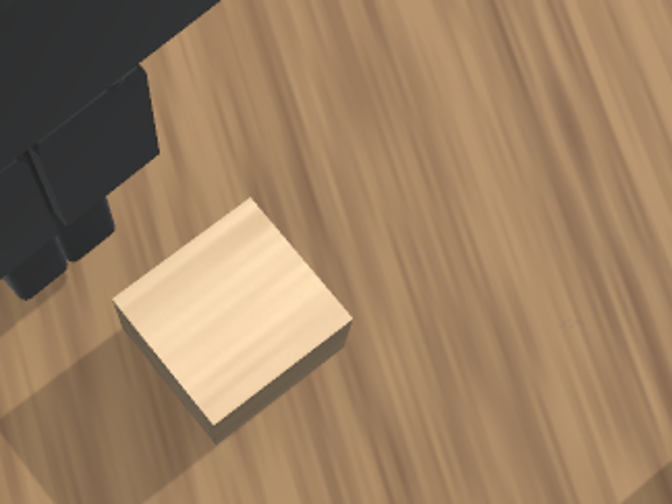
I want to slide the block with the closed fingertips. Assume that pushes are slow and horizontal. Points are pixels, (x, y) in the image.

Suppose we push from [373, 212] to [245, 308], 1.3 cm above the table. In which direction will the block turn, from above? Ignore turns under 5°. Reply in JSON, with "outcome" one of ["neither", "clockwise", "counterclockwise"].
{"outcome": "neither"}
